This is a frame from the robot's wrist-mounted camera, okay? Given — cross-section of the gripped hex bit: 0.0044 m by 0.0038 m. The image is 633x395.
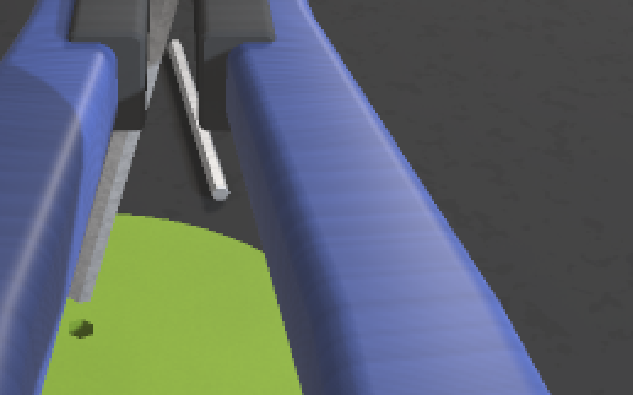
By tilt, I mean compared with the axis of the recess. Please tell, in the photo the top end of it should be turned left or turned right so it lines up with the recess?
left
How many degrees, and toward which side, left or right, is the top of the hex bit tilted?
11 degrees, right
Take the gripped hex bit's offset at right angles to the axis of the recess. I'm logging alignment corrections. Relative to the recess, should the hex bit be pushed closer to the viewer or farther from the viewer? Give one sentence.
It should be pushed farther from the viewer.
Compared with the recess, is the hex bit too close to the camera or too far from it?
Too close
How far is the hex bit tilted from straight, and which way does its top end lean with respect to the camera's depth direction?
4 degrees, top end toward the camera
